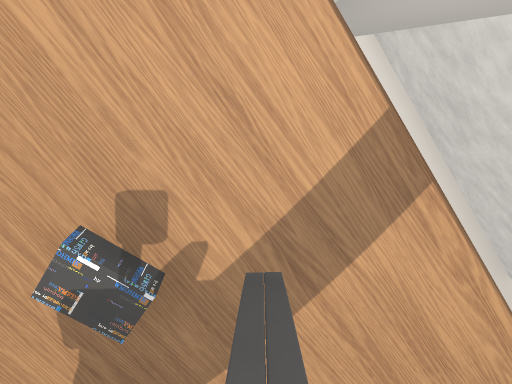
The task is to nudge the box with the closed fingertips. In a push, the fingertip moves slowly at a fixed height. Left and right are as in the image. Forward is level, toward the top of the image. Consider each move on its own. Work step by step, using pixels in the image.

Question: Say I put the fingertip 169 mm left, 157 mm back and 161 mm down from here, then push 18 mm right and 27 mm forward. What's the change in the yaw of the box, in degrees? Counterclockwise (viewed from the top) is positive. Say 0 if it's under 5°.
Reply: Center of mass: (101, 284)
Path: (71, 328) to (87, 303)
Looking along the push, its line passes 1 mm left of the center of mass.
That leaves almost no lever to turn it.
Answer: 0

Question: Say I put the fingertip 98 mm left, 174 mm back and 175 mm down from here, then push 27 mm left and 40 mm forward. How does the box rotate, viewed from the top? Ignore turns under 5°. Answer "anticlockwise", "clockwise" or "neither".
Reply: Center of mass: (101, 284)
Path: (155, 334) to (122, 298)
Looking along the push, its line passes 1 mm right of the center of mass.
That leaves almost no lever to turn it.
Answer: neither

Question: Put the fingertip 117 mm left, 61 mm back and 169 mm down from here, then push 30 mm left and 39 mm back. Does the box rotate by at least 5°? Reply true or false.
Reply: Center of mass: (101, 284)
Path: (119, 228) to (90, 269)
Looking along the push, its line passes 15 mm right of the center of mass.
Pushing on the right turns it counterclockwise.
Answer: true

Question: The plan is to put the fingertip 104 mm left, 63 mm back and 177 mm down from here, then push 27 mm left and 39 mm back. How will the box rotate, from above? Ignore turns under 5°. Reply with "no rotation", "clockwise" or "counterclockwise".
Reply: Center of mass: (101, 284)
Path: (138, 226) to (112, 266)
The line of the push goes through the center of mass.
That leaves almost no lever to turn it.
Answer: no rotation

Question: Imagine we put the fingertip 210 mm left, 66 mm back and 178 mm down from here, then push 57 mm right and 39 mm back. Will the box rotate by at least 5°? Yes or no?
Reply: Center of mass: (101, 284)
Path: (15, 229) to (88, 268)
The line of the push goes through the center of mass.
That leaves almost no lever to turn it.
Answer: No

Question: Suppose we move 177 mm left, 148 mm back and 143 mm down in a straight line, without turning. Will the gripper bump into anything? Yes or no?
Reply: Path of the gripper's tip: (263, 278) to (51, 334)
Height above the table: 185 mm to 42 mm
Nothing is in the way.
Answer: No
